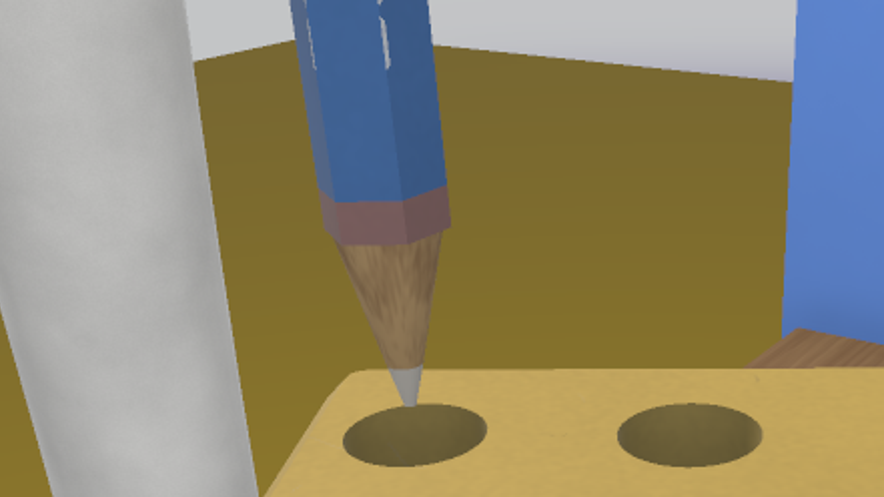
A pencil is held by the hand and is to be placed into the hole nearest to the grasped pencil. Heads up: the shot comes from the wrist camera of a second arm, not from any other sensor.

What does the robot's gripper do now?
It's lined up and straight, so guide it straight in.
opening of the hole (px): (415, 433)
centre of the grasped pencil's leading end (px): (410, 404)
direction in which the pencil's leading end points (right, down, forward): [0.04, 0.88, 0.48]
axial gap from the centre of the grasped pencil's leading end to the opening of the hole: 2.0 mm
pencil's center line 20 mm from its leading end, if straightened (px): (372, 100)
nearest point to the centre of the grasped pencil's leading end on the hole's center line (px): (412, 407)
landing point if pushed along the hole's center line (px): (413, 431)
